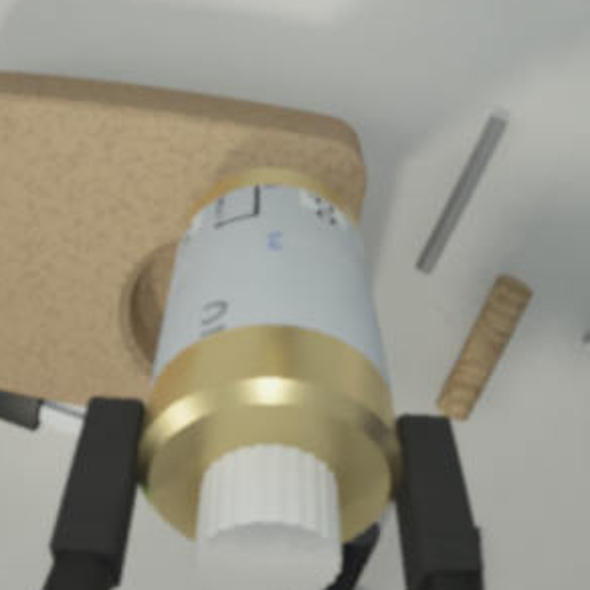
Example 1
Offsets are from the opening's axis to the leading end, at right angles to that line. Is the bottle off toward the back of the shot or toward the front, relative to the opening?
Toward the front
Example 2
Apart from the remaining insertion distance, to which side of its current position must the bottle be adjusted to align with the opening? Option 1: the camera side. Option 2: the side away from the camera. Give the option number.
2
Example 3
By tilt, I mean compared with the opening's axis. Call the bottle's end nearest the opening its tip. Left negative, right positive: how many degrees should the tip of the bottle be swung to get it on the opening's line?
7°
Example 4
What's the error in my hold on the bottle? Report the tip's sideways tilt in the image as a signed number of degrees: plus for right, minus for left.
-7°
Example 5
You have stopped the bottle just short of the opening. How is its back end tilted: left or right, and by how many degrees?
Right, 7°
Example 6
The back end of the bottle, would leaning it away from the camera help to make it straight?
No
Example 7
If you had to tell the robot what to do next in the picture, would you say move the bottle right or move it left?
I'd say move it left.
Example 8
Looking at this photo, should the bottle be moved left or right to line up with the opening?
It should be moved left.
